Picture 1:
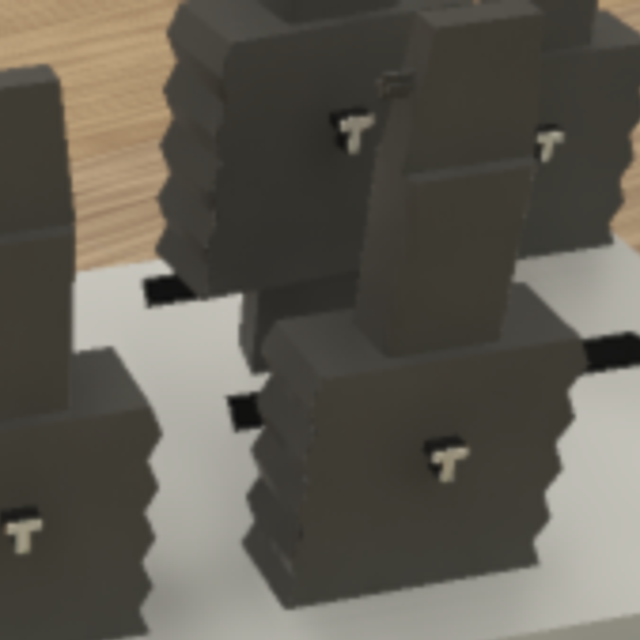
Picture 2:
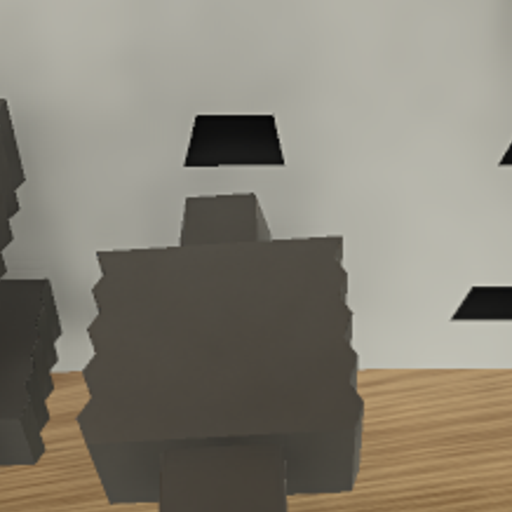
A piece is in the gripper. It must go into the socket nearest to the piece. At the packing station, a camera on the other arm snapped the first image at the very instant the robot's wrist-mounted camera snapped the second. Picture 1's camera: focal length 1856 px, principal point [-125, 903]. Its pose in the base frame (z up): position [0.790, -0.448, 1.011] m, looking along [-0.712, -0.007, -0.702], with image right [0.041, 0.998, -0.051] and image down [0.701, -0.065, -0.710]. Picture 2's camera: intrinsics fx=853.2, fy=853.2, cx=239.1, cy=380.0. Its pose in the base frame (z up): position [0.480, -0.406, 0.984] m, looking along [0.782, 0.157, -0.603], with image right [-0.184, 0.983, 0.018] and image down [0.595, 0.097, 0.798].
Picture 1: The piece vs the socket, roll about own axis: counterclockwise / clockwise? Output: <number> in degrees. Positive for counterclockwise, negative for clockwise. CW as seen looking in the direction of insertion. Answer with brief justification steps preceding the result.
Across its leading end, its midline runs from [240, 362] to [330, 344]
Matched to the socket, that would run from [238, 360] to [332, 345]
So it's rolled about 5° counterclockwise
So: 5
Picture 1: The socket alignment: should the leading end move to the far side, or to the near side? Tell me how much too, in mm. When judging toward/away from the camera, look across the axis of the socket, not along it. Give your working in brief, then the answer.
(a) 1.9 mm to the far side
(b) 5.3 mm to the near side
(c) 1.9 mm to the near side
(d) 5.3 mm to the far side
Picture 1: leading end at [285, 353], socket at [277, 406]
Picture 2: leading end at [222, 214], socket at [234, 141]
Let g be the gap along the axis, d the offset away from picture 1's camera, and s the offset to the right in picture 1
s ≈ 0.4 mm
In picture 1 it looks 6.9 mm out along the axis: 0.87 g + 0.49 d = 6.9
In picture 2 it looks 10.6 mm out along the axis: 0.61 g - 0.72 d + 0.35 s = 10.6
Solving: g = 10.9 mm, d = -5.3 mm
So: d
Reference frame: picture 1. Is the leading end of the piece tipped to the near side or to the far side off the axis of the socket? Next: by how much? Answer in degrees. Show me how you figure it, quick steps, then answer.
If it were straight, the piece would be seen about 62° from end-on
It's seen about 62° from end-on
Its back end leans 62 - 62 = 0°
So: 0°
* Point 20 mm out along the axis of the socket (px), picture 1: [292, 270]
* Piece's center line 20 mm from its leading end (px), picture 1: [302, 207]
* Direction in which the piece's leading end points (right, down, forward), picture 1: [0.05, 0.71, 0.70]
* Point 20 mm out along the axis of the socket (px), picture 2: [236, 231]
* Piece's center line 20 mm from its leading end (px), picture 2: [223, 314]
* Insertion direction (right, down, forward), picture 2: [-0.02, -0.80, 0.60]
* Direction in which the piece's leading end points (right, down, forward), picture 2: [-0.02, -0.80, 0.60]
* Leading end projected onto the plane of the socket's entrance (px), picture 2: [222, 167]
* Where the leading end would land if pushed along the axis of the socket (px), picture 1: [277, 426]
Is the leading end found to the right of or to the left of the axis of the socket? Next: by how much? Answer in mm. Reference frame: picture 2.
Left, 2.0 mm
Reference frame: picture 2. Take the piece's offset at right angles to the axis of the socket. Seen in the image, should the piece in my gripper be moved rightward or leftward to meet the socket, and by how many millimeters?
Rightward, 2.0 mm
